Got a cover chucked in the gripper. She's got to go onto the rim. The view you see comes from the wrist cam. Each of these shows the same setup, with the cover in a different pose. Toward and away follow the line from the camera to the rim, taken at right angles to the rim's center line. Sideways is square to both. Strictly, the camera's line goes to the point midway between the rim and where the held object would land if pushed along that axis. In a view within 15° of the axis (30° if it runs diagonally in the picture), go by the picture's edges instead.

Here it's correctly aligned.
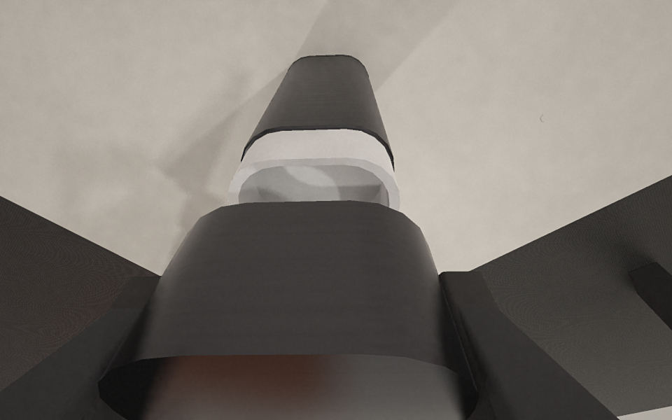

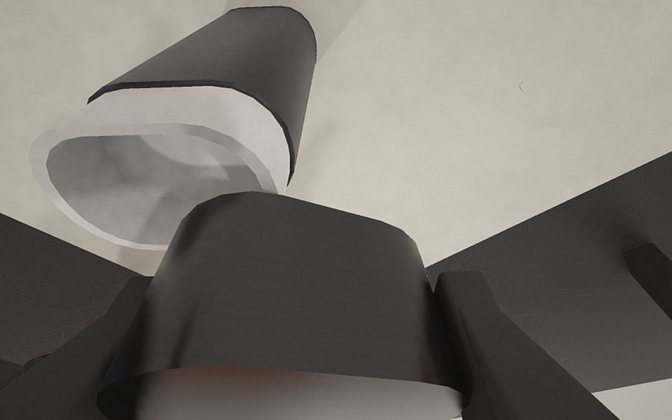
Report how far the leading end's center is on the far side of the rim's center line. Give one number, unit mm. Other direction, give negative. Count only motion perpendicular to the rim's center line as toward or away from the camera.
0.6
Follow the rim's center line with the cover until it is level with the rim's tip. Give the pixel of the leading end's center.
(306, 245)
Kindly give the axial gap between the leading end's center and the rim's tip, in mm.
6.7

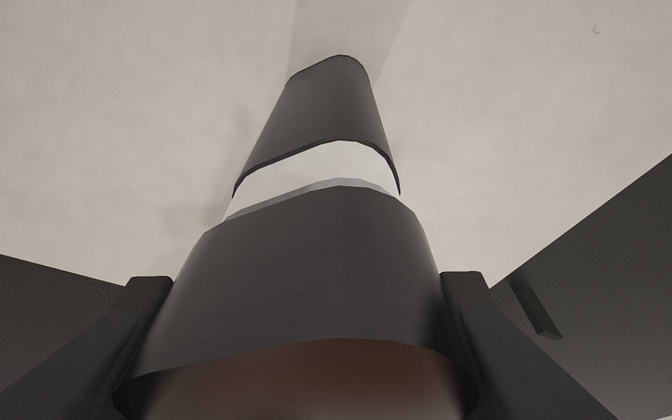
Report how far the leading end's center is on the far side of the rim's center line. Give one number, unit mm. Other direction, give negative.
-0.7
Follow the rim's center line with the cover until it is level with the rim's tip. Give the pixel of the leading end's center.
(311, 243)
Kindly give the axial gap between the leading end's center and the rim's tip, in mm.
8.4
